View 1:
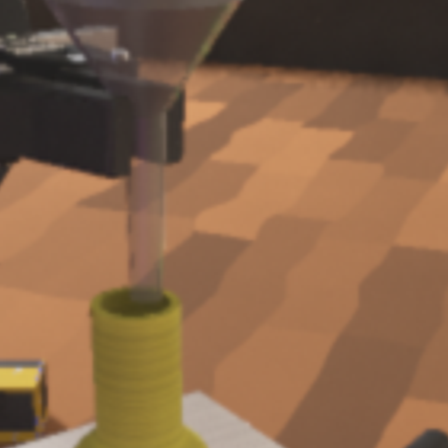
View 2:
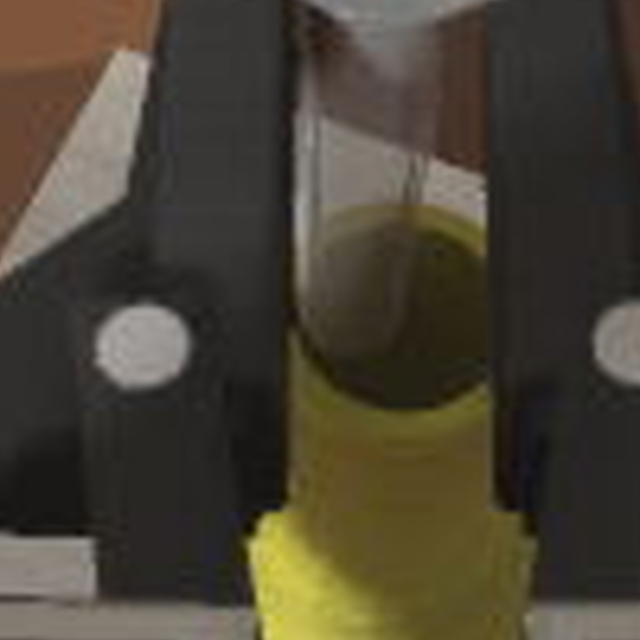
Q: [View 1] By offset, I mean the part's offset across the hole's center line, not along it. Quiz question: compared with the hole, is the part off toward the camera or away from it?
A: Away from it
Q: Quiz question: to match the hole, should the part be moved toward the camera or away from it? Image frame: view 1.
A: Toward it
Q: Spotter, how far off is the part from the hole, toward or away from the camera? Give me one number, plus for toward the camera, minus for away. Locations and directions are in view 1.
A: -3 mm
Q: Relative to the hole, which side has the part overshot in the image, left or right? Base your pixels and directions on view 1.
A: Right
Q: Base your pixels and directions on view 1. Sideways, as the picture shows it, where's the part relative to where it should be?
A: Too far right
